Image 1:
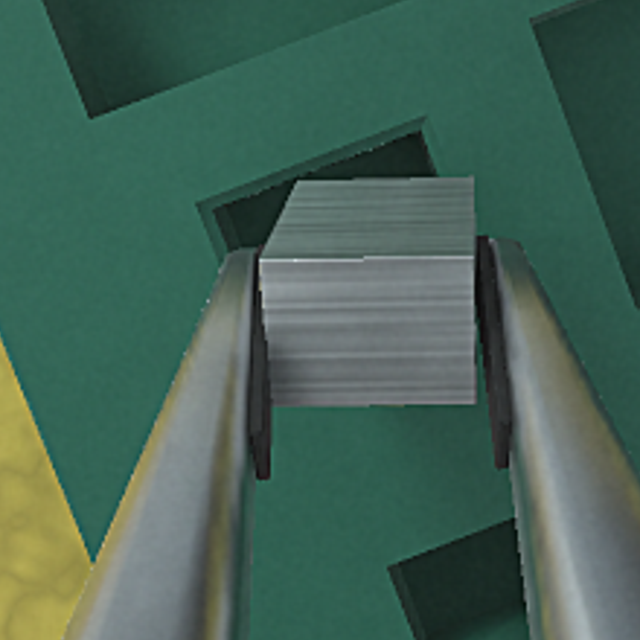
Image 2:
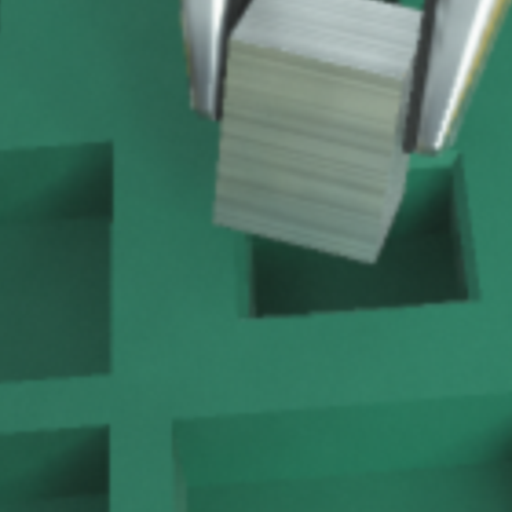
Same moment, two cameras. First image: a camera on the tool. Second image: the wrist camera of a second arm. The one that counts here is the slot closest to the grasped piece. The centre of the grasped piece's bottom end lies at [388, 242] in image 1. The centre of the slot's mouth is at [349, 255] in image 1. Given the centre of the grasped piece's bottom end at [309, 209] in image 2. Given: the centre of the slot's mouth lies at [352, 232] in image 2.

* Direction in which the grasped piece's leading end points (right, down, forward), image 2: [-0.12, 0.77, 0.63]
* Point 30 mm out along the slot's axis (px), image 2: [341, 79]
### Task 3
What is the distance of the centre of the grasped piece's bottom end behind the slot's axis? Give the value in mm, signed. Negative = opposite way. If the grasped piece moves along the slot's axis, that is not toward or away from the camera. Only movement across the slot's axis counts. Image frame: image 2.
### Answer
-0.2
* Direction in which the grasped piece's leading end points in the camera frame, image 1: [0.05, -0.32, 0.95]
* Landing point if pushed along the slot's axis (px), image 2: [312, 237]
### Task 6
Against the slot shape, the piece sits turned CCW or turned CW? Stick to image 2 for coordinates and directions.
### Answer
CW
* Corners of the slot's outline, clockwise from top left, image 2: [242, 175], [451, 158], [468, 293], [248, 311]
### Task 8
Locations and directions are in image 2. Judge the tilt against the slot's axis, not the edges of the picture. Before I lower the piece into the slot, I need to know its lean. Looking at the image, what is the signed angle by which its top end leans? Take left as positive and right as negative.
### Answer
-10°
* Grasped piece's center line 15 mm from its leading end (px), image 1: [379, 285]
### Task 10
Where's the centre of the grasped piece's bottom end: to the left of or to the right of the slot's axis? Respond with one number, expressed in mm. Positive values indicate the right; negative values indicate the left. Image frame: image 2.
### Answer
-5.5
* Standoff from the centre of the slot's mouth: 5.9 mm
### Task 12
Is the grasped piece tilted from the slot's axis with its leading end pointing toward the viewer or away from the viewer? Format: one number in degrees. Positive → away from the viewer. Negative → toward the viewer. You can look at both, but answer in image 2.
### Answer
-13
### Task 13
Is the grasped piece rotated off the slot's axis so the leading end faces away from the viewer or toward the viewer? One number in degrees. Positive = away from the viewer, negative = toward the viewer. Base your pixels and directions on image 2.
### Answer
-13
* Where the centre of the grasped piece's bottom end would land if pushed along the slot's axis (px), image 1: [387, 239]
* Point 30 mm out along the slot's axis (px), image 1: [344, 276]
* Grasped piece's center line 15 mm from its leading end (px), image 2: [321, 116]
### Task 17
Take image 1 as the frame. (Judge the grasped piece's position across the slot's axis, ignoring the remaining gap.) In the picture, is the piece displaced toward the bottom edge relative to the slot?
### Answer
No
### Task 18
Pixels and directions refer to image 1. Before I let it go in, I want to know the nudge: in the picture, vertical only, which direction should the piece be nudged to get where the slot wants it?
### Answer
Down
